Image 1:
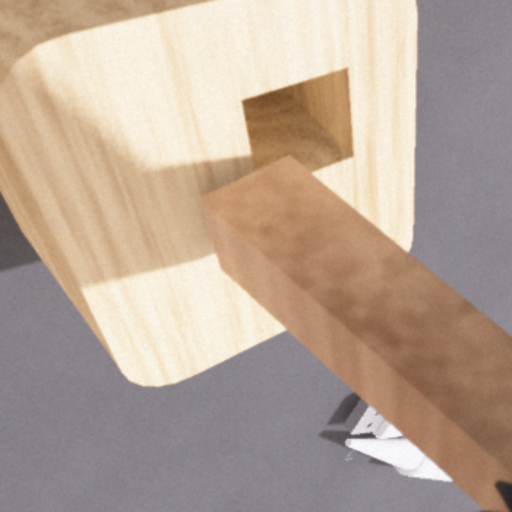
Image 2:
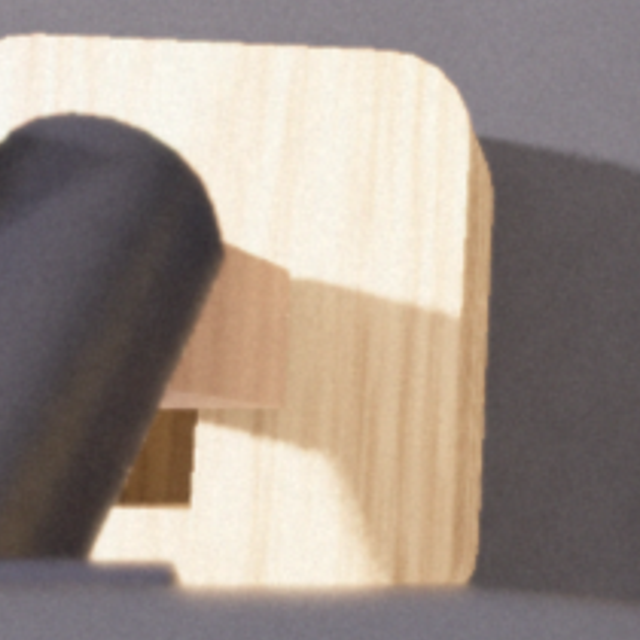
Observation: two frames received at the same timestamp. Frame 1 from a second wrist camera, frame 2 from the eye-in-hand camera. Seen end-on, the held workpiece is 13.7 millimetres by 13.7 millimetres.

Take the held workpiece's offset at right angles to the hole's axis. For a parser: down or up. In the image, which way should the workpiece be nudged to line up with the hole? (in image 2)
down

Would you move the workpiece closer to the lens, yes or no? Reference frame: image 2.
No

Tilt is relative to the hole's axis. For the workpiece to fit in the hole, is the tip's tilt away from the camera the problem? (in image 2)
No

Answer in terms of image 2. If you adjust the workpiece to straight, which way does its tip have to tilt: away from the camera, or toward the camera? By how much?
Away from the camera, 6 degrees
